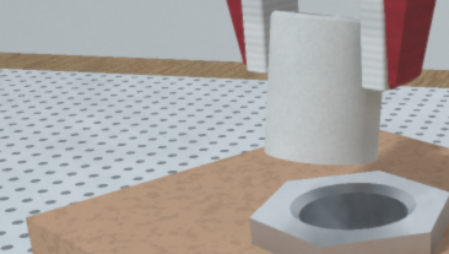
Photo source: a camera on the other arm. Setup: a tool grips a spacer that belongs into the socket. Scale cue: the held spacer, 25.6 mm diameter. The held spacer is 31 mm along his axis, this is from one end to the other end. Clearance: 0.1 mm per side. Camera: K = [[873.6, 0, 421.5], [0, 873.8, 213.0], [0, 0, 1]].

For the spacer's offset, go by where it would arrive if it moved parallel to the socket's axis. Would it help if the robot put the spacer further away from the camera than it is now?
Yes

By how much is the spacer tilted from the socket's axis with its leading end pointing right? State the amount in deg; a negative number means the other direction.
-7

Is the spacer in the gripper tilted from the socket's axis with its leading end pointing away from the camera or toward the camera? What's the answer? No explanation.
toward

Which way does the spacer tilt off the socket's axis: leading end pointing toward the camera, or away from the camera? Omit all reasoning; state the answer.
toward
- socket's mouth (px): [353, 204]
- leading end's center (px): [321, 154]
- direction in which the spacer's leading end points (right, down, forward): [-0.09, 0.97, 0.22]
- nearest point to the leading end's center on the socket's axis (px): [351, 151]
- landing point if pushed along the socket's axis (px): [324, 208]
